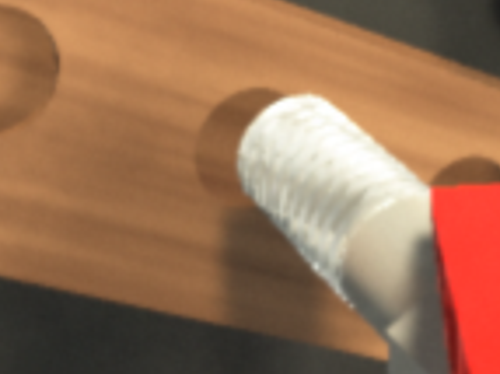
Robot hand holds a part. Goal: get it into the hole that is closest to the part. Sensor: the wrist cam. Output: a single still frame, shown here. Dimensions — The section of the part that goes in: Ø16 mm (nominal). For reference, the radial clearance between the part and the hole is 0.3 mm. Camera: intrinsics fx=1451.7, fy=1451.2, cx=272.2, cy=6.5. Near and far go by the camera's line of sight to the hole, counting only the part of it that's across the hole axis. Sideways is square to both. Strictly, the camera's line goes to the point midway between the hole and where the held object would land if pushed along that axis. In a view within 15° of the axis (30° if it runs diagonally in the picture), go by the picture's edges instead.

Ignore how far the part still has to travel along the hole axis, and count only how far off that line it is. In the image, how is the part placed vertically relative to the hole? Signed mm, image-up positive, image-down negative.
+2.5 mm
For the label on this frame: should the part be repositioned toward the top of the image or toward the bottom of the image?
Bottom
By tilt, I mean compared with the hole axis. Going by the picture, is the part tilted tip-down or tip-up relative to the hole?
tip-up
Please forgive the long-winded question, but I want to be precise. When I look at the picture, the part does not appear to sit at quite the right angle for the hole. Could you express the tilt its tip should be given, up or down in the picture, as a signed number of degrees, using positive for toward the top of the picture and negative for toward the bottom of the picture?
-6°
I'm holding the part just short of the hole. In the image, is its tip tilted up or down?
Up
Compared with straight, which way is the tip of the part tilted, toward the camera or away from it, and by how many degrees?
Toward the camera, 5°
